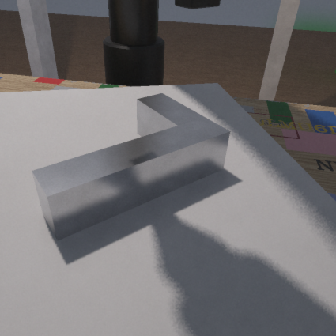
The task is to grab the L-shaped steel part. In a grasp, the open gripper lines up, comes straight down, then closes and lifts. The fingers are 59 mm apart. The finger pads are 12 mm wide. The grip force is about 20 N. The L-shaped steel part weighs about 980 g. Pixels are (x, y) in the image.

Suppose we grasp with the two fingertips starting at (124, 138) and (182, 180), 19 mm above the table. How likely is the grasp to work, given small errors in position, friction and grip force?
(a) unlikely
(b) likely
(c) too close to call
b
